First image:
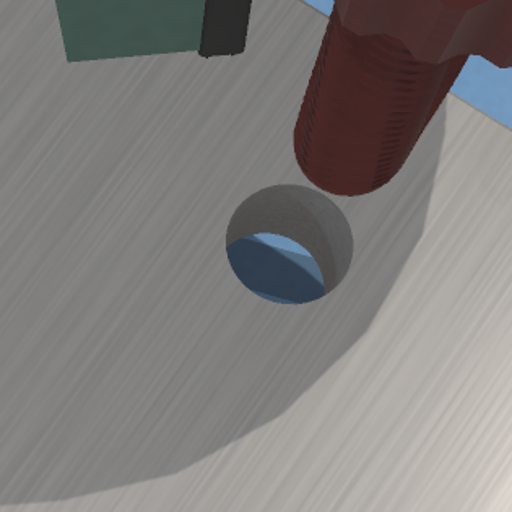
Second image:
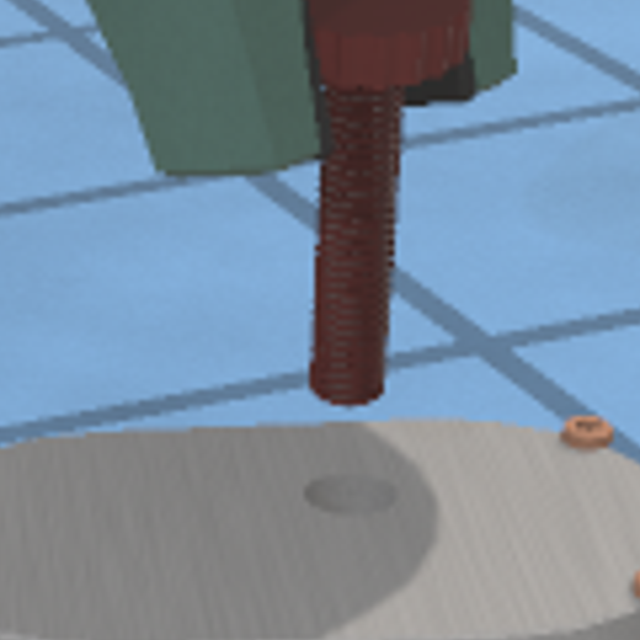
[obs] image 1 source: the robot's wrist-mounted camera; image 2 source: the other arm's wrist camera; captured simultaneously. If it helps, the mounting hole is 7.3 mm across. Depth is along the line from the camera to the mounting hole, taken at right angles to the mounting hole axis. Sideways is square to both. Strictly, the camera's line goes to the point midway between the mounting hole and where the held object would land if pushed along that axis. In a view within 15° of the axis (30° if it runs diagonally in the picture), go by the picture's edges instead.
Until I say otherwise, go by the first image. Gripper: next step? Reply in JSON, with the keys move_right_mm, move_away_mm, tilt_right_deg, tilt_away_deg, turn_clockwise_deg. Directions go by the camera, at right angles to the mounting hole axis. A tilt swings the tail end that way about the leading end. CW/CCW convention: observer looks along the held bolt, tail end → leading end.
{"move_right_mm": -0.3, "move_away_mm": -3.3, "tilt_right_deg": 1, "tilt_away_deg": 8, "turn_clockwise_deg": 0}
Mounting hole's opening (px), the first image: (289, 243)
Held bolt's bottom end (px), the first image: (349, 143)
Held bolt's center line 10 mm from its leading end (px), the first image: (381, 73)
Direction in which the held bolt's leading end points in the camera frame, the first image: [0.12, 0.10, 0.99]
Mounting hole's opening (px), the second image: (350, 494)
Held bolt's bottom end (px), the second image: (347, 387)
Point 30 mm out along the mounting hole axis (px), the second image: (365, 126)
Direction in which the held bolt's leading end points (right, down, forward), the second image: [0.05, 0.79, 0.61]
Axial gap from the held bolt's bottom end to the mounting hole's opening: 7.6 mm
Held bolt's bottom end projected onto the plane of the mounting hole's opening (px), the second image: (343, 475)
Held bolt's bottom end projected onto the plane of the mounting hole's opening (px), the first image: (319, 199)
